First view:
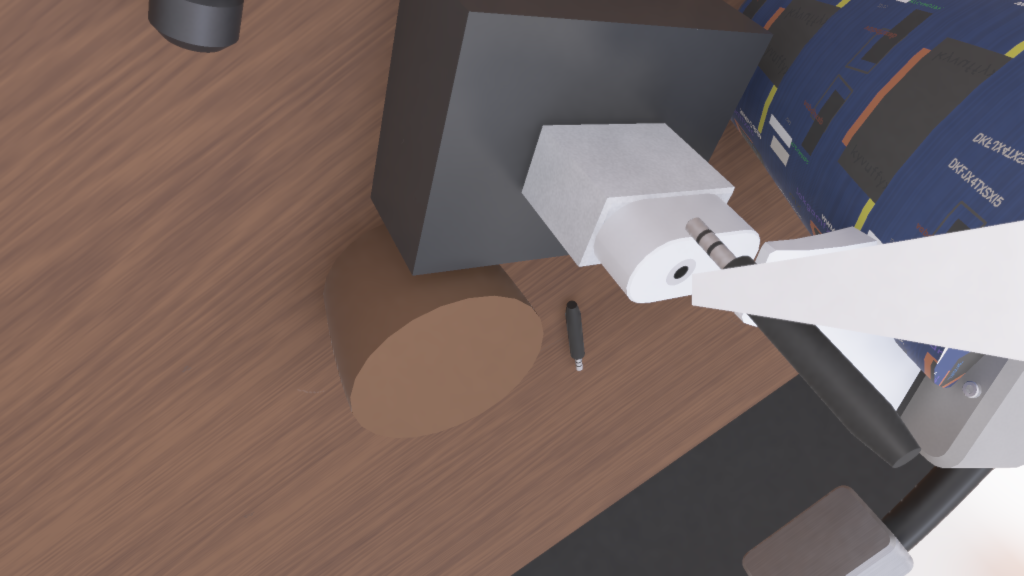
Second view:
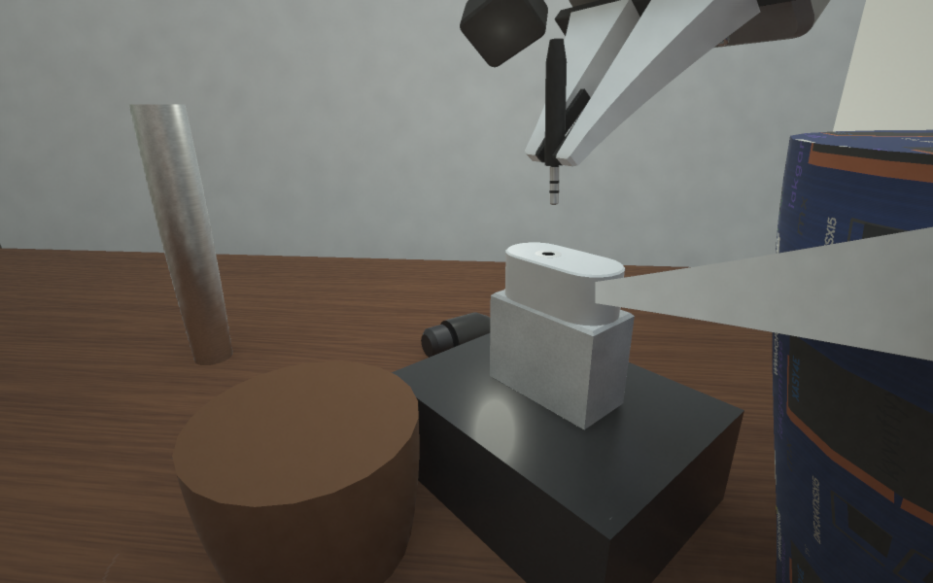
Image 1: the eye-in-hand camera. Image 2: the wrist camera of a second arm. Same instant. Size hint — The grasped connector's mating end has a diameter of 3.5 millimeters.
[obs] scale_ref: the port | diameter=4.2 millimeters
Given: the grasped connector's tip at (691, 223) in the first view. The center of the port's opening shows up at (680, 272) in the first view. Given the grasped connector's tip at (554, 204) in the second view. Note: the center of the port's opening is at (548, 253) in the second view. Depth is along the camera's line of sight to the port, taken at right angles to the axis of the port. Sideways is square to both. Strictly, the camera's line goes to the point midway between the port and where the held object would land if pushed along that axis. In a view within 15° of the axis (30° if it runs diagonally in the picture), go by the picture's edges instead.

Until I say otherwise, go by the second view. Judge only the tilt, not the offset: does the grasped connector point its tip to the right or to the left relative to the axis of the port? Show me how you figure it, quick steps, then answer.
Tip at (554, 204)
50 mm back along its center line: (556, 55)
If it were straight, that would be at (562, 54)
The difference has a component of 6.3 px to the left
At about 3.04 px/mm, that's 6.3 / 3.04 = 2.1 mm
Its back end leans asin(2.1 / 50) = 2° that way, so its tip points to the right
So: right

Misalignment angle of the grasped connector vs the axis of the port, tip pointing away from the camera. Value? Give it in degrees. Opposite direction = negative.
-3

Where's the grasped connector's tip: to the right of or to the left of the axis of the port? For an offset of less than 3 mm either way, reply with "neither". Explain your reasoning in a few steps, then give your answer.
Tip at (554, 204), port at (548, 253)
Gap along the axis ≈ 10.0 mm
Pushed straight in, it lands at (552, 230)
Its miss has a component of 2.8 px to the right
Scale that way ≈ 2.92 px/mm
Offset = 2.8 / 2.92 = 1.0 mm
So: neither

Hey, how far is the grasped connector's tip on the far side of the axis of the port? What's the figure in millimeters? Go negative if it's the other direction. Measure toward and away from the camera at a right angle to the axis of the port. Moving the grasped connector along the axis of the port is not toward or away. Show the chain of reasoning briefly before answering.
The second view: tip at (554, 204), port at (548, 253)
The first view: tip at (691, 223), port at (680, 272)
Let g be the gap along the axis, d the offset away from the second view's camera, and s the offset to the right in the second view
s ≈ 0.9 mm
In the second view it looks 18.3 mm out along the axis: 0.96 g + 0.28 d = 18.3
In the first view it looks -5.8 mm out along the axis: 0.87 g - 0.47 d + 0.11 s = -5.8
Solving: g = 10.0 mm, d = 31.1 mm
So: +31.1
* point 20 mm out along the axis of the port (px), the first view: (734, 332)
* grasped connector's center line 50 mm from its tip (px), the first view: (882, 431)
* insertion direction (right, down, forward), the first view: [-0.44, -0.67, 0.60]
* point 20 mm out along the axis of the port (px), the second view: (551, 190)
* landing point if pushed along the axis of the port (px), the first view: (661, 192)
